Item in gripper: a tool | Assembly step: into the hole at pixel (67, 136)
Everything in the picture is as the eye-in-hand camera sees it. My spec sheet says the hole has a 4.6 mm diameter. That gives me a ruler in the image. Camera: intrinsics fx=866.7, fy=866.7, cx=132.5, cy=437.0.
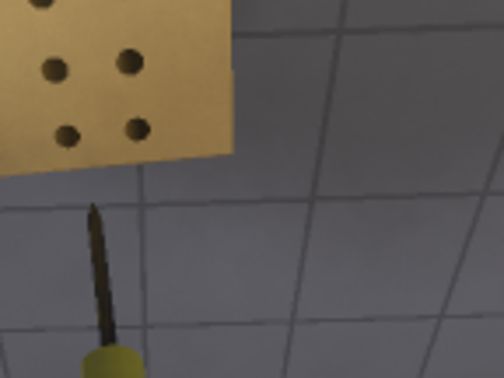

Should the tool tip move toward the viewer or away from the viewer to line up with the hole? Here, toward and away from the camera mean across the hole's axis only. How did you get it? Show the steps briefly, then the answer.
Tip at (92, 204), hole at (67, 136)
Gap along the axis ≈ 25.6 mm
Pushed straight in, it lands at (94, 110)
Its miss has a component of 27.8 px toward the viewer
Scale that way ≈ 5.13 px/mm
Offset = 27.8 / 5.13 = 5.4 mm
=> away

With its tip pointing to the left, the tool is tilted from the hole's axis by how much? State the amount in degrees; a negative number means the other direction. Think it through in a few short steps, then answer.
Tip at (92, 204)
30 mm back along its center line: (109, 346)
If it were straight, that would be at (89, 345)
The difference has a component of 19.4 px to the right
At about 7.51 px/mm, that's 19.4 / 7.51 = 2.6 mm
Its back end leans asin(2.6 / 30) = 5° that way, so its tip points to the left
=> +5

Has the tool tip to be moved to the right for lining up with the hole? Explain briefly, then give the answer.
Tip at (92, 204), hole at (67, 136)
Gap along the axis ≈ 25.6 mm
Pushed straight in, it lands at (94, 110)
Its miss has a component of 26.6 px to the right
Scale that way ≈ 5.75 px/mm
Offset = 26.6 / 5.75 = 4.6 mm
=> no
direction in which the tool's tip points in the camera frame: [-0.10, -0.79, 0.60]
